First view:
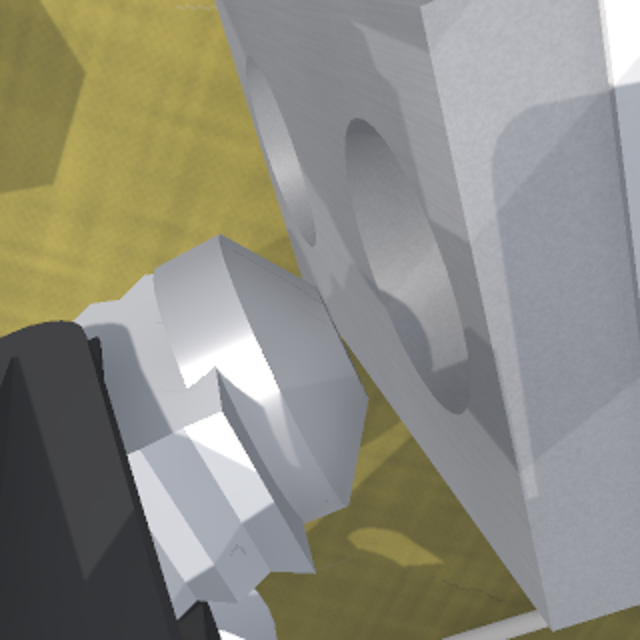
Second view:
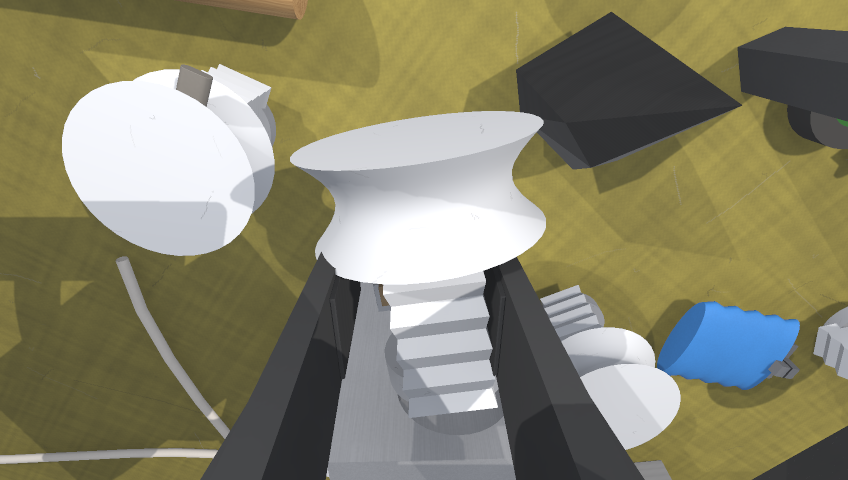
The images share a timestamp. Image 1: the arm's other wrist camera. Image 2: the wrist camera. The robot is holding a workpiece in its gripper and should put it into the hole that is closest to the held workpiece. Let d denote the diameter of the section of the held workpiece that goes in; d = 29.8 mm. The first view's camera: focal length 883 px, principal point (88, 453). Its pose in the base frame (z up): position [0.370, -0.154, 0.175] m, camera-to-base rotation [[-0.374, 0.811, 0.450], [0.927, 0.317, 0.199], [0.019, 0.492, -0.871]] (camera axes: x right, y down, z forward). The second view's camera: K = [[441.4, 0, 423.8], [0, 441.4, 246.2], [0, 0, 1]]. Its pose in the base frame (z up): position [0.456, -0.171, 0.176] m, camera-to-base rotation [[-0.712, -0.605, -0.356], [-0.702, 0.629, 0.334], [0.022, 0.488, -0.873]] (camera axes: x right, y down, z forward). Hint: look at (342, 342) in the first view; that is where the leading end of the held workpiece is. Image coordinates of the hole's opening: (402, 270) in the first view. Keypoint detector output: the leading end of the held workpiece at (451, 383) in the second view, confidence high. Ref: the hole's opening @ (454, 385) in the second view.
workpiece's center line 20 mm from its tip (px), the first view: (161, 427)
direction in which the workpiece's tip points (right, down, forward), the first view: [0.86, -0.41, -0.31]
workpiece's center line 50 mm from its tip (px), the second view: (424, 196)
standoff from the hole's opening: 8.9 mm
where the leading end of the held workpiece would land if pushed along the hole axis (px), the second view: (450, 408)
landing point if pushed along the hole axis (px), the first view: (431, 308)
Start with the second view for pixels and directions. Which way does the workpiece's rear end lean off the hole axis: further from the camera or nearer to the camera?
further
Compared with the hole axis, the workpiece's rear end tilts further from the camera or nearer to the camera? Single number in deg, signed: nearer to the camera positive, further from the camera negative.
-4
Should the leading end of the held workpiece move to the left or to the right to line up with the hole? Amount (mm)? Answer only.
right, 0.7 mm
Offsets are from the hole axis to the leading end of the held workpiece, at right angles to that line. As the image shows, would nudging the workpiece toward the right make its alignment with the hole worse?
No
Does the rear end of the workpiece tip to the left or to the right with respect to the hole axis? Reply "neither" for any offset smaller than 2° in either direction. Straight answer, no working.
left
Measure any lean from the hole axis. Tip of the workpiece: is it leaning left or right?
Right.
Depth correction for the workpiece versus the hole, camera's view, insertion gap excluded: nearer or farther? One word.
farther
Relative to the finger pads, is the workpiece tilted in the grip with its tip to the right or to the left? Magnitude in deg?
right, 8°
